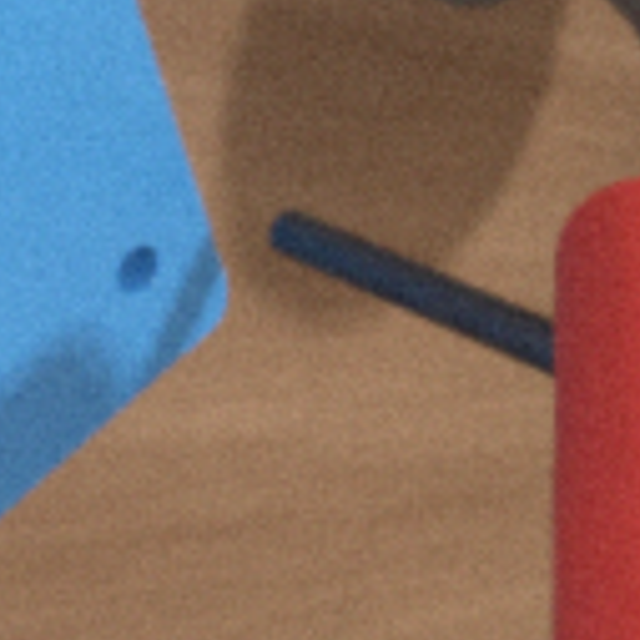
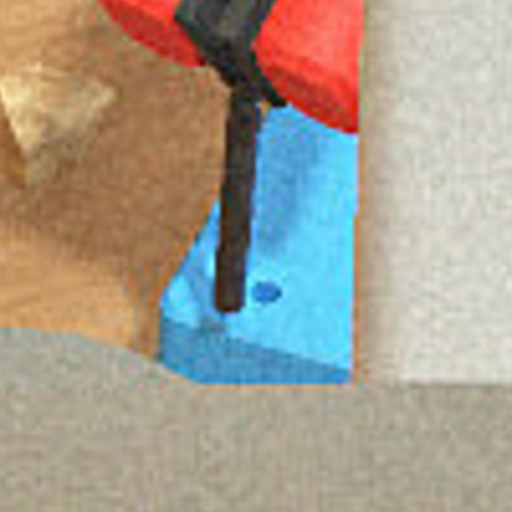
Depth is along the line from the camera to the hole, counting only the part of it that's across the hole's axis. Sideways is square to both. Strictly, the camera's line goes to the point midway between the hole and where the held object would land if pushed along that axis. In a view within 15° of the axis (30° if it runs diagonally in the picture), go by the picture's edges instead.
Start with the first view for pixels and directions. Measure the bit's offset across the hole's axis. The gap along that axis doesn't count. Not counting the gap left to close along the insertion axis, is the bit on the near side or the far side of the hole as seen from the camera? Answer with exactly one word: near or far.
far
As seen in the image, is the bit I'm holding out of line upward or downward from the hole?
upward
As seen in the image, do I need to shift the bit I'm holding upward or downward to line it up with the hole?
downward
